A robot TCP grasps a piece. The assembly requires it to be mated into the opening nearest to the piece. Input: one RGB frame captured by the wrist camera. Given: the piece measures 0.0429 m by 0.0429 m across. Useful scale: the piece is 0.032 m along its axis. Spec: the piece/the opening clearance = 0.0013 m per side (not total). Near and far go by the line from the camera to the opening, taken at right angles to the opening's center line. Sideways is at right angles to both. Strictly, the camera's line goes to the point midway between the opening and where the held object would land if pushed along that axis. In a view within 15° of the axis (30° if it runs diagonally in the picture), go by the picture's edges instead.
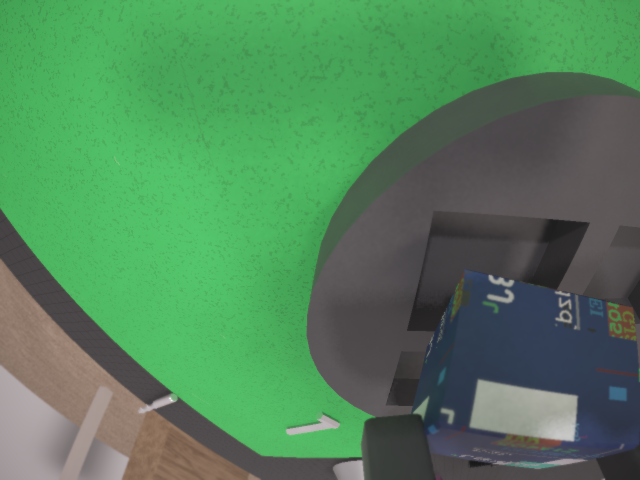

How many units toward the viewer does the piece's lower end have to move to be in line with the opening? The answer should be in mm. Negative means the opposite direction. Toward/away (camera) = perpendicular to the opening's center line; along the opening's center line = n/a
2.8

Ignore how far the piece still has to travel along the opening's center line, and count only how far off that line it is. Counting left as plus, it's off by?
-2.3 mm

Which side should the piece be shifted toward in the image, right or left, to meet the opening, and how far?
Left, 2.3 mm

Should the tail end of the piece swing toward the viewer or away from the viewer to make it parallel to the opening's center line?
Toward

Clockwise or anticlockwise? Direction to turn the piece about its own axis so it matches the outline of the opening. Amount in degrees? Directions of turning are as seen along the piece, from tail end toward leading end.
0.0 deg

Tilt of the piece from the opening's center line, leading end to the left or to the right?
Right

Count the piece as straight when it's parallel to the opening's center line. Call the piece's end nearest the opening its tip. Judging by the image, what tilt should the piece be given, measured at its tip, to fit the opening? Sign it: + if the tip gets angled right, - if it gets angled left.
-18.6°

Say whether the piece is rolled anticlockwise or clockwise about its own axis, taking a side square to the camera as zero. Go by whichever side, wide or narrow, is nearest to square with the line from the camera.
Clockwise
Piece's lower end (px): (519, 330)
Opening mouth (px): (495, 282)
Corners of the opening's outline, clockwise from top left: (433, 210), (590, 222), (532, 330), (406, 330)
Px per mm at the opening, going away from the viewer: 2.3
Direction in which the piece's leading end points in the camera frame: [0.33, -0.76, 0.57]

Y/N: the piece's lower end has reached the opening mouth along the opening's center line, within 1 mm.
No
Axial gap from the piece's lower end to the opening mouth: 16.1 mm
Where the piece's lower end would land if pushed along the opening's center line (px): (505, 285)
